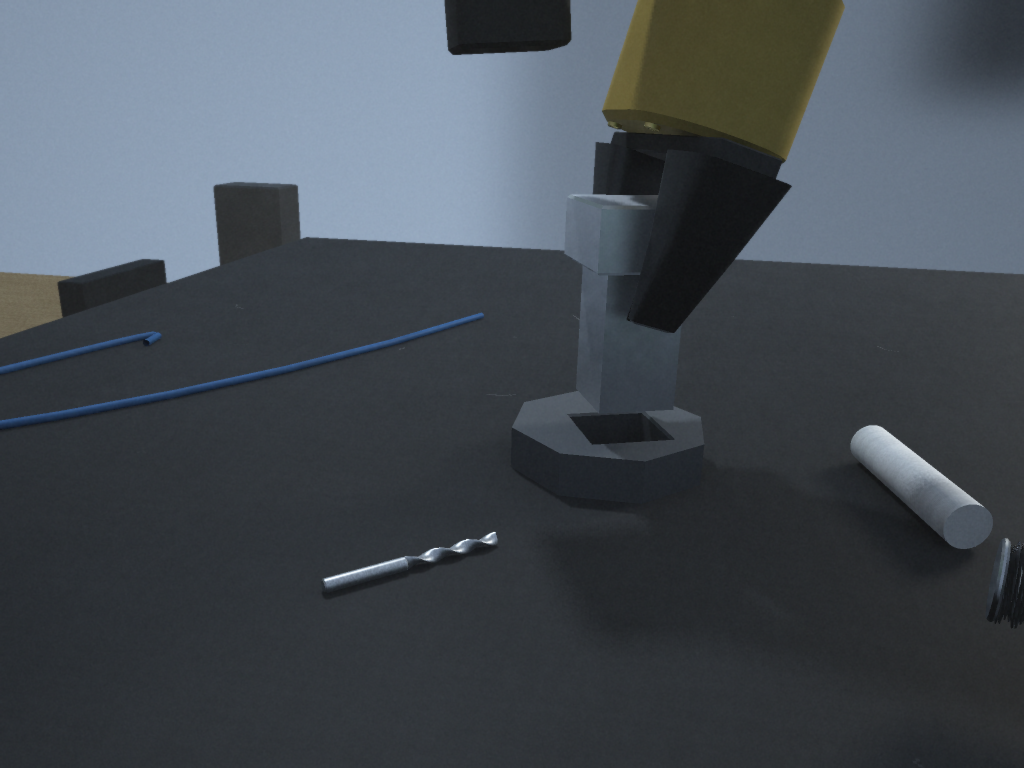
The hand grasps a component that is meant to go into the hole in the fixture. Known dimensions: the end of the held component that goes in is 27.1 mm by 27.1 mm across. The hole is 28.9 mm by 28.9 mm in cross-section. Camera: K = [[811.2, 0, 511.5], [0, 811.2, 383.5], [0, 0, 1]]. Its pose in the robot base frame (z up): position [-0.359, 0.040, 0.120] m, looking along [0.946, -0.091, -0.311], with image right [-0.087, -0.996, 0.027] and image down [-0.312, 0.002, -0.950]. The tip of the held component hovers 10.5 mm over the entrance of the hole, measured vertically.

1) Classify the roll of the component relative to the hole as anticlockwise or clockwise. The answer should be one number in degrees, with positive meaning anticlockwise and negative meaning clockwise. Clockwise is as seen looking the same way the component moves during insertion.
0
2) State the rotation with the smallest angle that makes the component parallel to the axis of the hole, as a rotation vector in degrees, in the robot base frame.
[0, 0, 0]
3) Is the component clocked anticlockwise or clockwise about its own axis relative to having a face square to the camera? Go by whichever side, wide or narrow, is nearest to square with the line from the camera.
Anticlockwise
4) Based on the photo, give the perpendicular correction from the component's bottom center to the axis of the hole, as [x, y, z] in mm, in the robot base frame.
[-0.3, 0.8, 0.0]
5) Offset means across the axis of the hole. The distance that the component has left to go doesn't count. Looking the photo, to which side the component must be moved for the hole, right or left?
Left
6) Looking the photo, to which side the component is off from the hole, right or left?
Right
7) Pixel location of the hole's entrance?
(619, 426)
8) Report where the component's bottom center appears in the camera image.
(623, 398)
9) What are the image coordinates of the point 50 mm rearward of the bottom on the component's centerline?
(633, 259)
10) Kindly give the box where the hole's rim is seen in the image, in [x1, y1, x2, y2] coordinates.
[569, 410, 672, 443]
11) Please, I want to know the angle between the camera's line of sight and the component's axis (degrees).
71°
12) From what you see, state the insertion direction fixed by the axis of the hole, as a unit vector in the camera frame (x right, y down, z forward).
[-0.03, 0.95, 0.31]
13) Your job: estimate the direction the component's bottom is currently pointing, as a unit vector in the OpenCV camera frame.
[-0.03, 0.95, 0.31]
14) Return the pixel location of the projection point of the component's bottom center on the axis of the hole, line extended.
(621, 399)
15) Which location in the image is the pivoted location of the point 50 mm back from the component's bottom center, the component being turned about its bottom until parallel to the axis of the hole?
(633, 259)
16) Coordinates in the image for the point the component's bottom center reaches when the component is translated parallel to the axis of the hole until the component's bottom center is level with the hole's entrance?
(621, 426)
